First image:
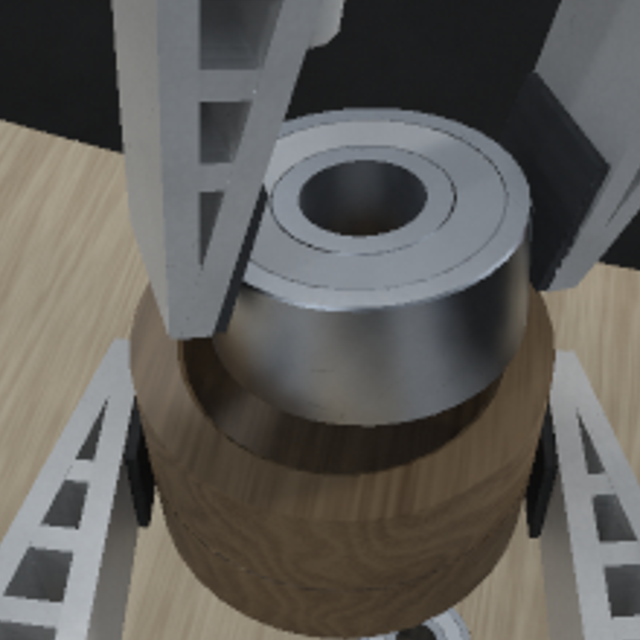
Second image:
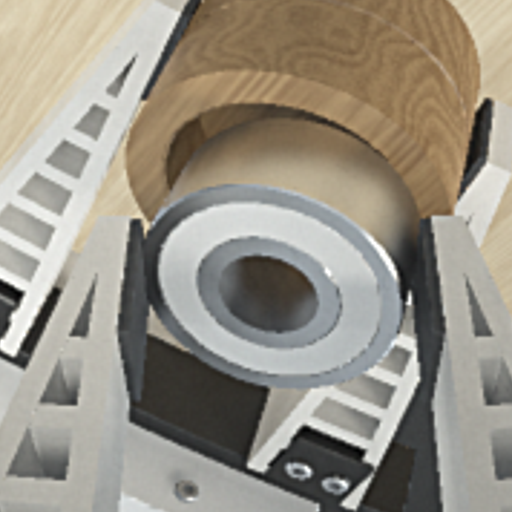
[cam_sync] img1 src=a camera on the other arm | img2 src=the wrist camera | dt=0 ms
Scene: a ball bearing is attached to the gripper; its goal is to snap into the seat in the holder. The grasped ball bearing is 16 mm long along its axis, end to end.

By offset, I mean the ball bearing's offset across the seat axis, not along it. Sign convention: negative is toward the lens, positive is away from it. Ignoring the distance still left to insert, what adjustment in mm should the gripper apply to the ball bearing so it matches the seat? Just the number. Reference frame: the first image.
-1
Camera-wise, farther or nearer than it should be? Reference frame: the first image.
Farther
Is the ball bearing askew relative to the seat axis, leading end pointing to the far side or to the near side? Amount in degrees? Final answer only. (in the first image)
near side, 9.1°
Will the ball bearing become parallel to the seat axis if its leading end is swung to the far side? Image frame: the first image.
yes
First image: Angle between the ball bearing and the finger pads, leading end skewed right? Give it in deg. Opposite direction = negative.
14.3
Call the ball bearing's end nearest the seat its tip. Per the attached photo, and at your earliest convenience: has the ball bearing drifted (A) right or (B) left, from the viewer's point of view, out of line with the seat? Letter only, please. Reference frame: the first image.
A
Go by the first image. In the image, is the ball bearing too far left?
No
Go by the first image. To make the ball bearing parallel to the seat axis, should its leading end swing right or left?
left
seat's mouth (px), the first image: (342, 336)
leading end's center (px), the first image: (367, 310)
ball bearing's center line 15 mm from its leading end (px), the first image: (363, 204)
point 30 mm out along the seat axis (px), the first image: (343, 146)
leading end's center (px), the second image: (297, 223)
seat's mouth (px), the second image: (283, 201)
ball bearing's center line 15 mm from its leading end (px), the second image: (269, 289)
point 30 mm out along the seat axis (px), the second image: (220, 362)
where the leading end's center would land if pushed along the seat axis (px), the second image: (303, 205)
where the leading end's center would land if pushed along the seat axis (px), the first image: (367, 329)
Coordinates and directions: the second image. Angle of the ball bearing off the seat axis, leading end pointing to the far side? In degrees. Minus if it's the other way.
9.5
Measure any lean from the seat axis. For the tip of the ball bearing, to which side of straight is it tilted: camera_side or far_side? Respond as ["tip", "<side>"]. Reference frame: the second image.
["tip", "far_side"]
